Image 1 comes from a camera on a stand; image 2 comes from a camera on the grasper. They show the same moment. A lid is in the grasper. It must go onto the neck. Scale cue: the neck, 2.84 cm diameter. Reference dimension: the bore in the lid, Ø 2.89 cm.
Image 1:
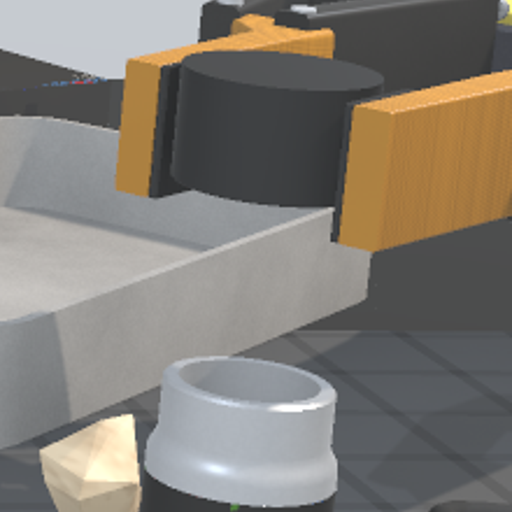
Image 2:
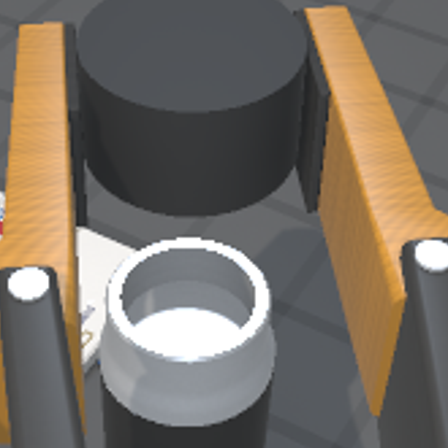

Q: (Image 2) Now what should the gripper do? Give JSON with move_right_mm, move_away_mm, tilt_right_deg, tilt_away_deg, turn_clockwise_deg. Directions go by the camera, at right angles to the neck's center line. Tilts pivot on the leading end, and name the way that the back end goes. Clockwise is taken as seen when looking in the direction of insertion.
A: {"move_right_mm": 0.0, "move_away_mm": 0.0, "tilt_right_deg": 0, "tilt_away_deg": 0, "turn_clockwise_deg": 0}
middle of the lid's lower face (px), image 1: [270, 183]
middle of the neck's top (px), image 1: [249, 380]
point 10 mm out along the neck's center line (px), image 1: [255, 324]
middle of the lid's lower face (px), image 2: [190, 143]
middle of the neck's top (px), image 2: [188, 295]
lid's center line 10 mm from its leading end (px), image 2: [191, 92]
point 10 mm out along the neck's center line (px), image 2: [188, 255]
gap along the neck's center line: 34.4 mm
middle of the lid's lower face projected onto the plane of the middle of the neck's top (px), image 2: [188, 295]
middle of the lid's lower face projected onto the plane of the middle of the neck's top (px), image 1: [249, 380]
